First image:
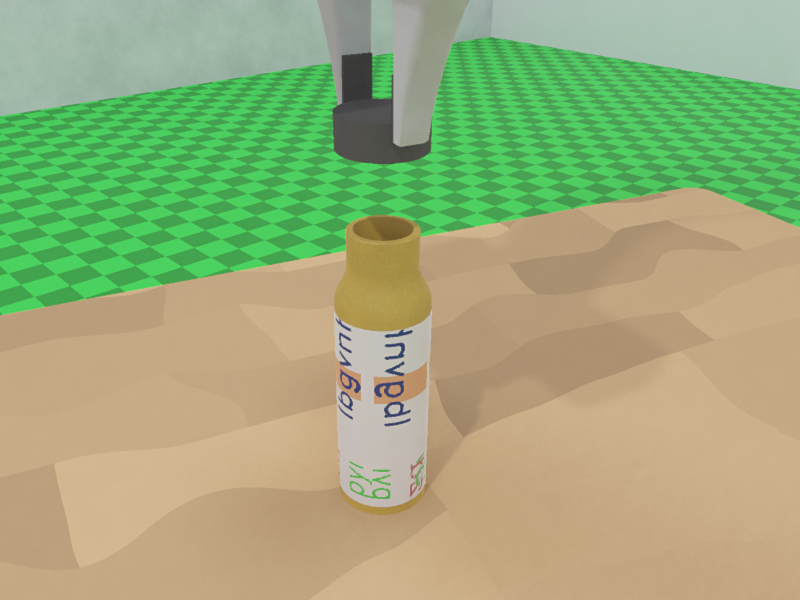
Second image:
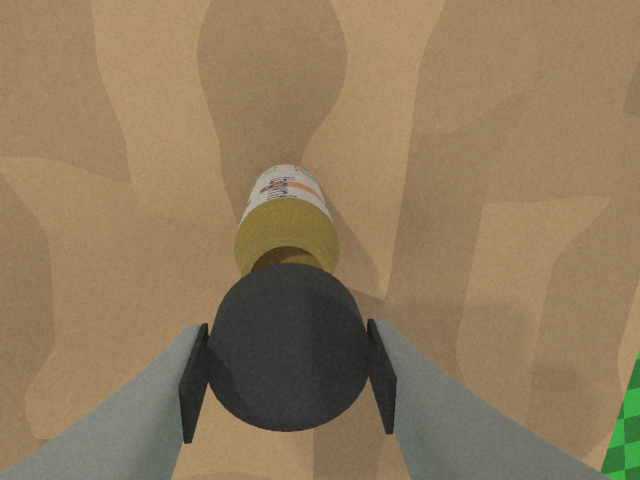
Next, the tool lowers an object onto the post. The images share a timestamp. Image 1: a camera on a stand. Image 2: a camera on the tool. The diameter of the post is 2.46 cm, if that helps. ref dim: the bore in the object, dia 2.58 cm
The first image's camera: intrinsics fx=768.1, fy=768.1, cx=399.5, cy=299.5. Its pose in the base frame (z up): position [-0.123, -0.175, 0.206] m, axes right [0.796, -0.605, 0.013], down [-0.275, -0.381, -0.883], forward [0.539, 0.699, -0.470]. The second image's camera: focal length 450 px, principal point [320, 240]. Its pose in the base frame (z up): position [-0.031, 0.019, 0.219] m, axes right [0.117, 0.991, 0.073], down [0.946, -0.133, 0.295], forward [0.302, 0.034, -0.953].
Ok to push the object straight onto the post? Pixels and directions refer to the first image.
Yes. It's lined up and straight, so slide it straight on.

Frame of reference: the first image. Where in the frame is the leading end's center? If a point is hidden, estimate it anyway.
[382, 149]

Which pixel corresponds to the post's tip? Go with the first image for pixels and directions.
[383, 228]

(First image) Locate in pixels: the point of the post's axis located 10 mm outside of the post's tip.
[383, 199]

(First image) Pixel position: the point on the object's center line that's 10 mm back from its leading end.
[382, 117]

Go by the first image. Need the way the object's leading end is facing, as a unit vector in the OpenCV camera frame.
[-0.01, 0.88, 0.47]

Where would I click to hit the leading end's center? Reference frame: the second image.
[288, 330]

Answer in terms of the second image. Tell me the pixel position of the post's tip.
[287, 282]

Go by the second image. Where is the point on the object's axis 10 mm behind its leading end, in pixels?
[289, 356]

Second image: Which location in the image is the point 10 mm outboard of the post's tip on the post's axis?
[287, 298]

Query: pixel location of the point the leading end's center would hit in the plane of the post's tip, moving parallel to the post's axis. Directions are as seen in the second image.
[288, 281]

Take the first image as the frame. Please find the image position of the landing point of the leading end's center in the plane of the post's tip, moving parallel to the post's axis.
[382, 228]
